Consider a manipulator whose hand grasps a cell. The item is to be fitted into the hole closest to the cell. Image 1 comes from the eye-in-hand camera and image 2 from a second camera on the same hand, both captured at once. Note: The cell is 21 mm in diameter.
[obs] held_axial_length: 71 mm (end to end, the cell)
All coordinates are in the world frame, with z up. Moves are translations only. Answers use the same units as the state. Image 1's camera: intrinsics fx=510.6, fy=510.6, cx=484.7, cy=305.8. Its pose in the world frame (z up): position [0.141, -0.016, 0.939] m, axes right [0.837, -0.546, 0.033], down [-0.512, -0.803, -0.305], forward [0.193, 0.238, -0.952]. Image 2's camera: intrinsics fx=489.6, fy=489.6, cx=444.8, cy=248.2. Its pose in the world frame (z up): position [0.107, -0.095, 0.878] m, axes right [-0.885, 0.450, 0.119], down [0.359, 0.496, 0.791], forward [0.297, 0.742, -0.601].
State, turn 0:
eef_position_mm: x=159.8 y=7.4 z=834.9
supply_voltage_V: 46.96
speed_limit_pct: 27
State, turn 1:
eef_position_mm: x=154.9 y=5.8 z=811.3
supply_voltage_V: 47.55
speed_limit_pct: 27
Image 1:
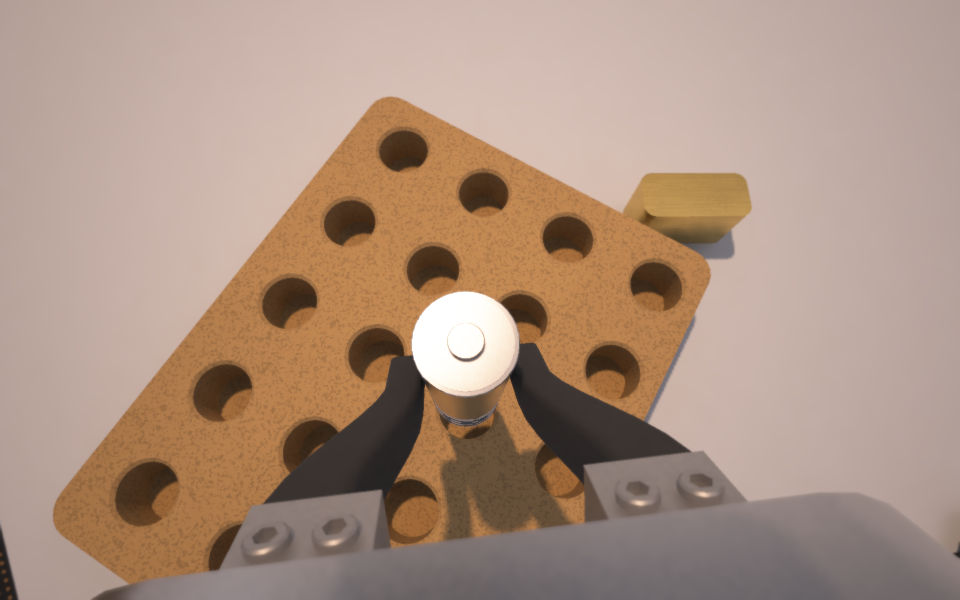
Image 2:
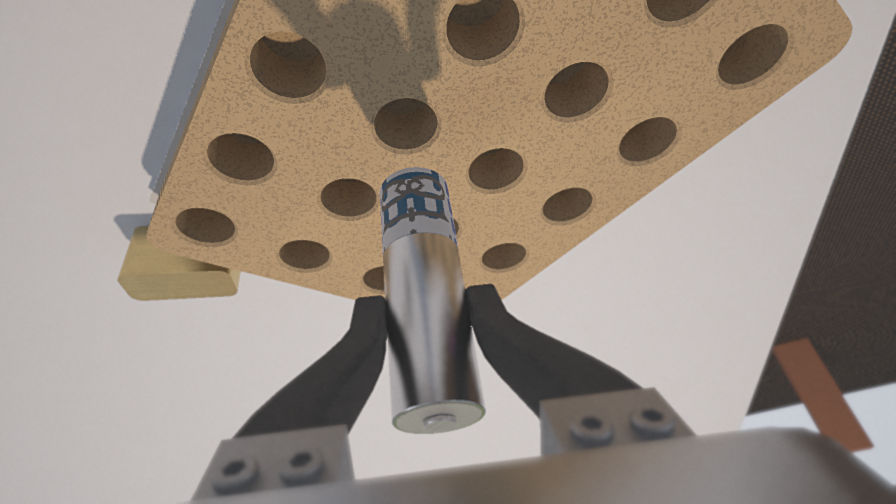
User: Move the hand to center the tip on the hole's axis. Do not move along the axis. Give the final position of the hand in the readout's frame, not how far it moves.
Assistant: x=154.3 y=4.1 z=811.3
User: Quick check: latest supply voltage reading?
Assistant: 47.55 V
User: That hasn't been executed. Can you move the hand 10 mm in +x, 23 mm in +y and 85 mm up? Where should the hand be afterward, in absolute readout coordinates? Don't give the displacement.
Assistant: x=164.9 y=28.8 z=896.3
